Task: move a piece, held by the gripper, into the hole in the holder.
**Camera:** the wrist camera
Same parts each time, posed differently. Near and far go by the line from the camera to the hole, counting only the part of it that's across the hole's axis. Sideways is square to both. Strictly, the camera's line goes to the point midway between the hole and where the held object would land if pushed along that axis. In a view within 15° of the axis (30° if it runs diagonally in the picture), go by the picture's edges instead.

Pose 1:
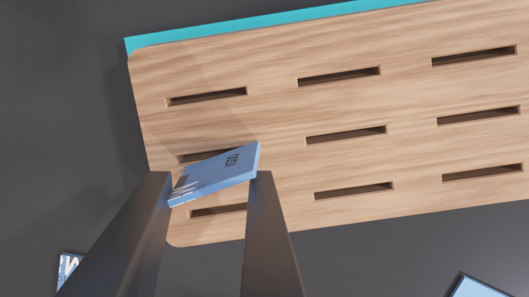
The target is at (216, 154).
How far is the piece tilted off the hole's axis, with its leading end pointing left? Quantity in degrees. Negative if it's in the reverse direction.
-1

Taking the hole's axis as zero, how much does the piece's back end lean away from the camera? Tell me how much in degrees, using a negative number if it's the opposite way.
0

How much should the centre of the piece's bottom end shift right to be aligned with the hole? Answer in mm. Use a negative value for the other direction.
-2.1
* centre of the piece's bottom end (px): (223, 156)
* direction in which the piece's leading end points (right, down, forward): [0.03, -0.25, 0.97]

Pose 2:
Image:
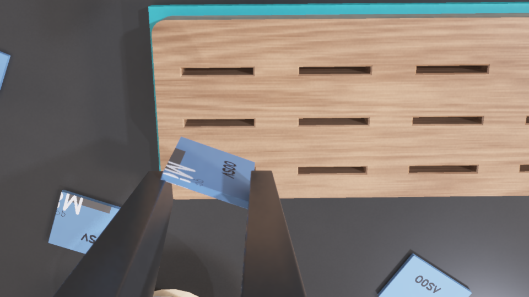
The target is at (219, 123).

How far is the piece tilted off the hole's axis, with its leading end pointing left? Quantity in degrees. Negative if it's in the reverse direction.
-1

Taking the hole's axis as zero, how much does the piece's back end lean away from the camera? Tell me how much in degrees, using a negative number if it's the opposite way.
0

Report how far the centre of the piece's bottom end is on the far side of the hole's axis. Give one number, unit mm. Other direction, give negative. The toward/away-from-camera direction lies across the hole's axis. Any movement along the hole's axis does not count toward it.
+1.5

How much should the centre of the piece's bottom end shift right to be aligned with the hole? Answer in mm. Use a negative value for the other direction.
-1.6
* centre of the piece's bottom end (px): (217, 152)
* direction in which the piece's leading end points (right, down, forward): [0.01, -0.30, 0.95]

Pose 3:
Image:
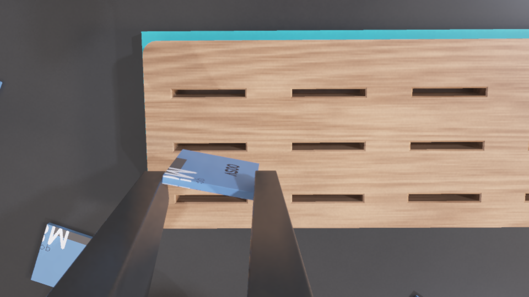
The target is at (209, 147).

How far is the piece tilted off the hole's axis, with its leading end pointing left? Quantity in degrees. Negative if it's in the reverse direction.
-1

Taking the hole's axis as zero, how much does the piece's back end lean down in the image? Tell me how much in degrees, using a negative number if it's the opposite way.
+2

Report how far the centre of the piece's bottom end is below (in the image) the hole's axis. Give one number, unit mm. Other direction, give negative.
+0.6

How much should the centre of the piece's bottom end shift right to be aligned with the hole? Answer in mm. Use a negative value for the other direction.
-5.2
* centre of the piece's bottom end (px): (220, 159)
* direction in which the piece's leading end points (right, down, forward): [0.02, -0.21, 0.98]

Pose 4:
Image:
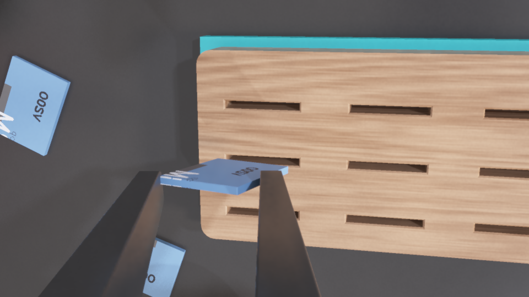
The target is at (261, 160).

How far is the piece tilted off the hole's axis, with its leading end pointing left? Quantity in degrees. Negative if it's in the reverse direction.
-14

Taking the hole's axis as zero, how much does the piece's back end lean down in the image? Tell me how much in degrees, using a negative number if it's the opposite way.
-5

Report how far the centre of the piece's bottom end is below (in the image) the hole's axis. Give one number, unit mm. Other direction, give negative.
-1.9

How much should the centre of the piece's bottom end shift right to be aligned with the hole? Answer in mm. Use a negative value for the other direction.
+0.3
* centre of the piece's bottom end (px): (252, 165)
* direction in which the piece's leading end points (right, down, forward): [0.43, -0.13, 0.89]

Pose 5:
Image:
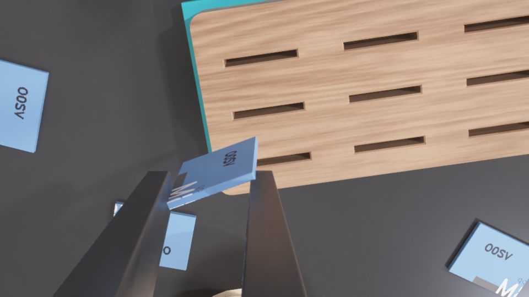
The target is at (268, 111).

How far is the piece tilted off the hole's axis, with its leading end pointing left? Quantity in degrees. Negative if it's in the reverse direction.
-1

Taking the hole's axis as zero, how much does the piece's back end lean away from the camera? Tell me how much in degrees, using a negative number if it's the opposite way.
0

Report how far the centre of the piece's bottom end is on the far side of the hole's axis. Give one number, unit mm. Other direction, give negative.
+8.4

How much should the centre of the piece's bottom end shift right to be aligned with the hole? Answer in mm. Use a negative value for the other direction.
+14.5
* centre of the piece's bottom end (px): (220, 152)
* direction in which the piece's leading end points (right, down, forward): [0.01, -0.30, 0.95]

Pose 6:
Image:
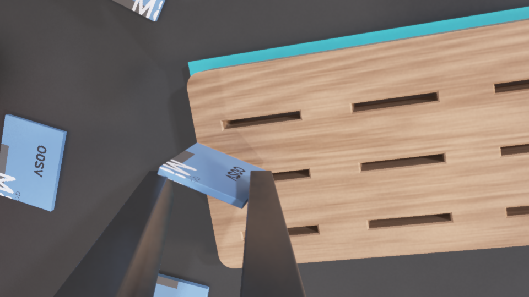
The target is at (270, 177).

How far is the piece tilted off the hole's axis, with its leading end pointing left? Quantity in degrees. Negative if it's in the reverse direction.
0

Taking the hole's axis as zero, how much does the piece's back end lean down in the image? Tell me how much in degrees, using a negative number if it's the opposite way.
0

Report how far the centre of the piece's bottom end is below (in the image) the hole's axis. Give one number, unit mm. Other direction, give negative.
-5.7

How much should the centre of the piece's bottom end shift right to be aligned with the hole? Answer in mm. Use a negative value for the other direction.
+11.6
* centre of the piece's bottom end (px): (231, 159)
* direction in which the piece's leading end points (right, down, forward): [0.19, -0.20, 0.96]

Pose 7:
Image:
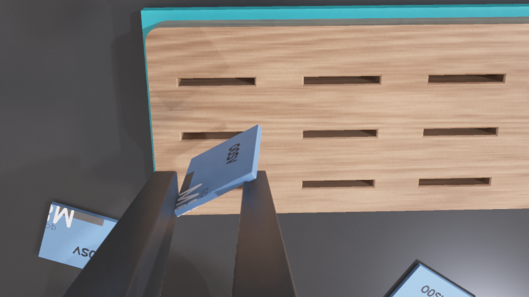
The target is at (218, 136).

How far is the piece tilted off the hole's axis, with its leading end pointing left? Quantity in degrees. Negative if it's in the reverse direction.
-3

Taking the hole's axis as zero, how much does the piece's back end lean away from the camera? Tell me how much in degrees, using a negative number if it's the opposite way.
+4

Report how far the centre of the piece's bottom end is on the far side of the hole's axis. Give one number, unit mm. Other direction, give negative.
-2.7

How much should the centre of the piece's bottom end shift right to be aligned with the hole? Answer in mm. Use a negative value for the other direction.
-2.8
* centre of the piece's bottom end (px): (226, 144)
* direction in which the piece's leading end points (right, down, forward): [0.04, -0.41, 0.91]

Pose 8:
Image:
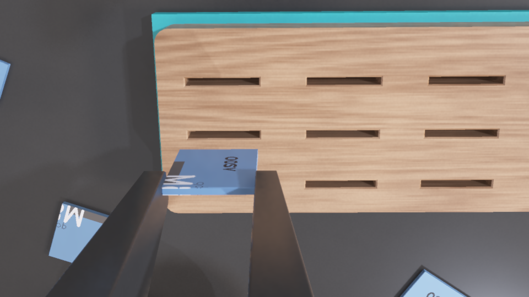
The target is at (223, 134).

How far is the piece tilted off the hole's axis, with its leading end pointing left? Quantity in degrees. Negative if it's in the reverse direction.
0

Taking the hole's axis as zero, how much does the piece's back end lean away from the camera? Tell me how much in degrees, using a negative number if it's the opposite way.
0

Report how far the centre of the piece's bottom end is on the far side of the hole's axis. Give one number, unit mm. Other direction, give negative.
0.0

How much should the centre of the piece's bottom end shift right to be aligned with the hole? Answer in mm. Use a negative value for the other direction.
0.0
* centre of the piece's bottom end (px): (218, 152)
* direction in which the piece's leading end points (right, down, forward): [0.01, -0.30, 0.95]
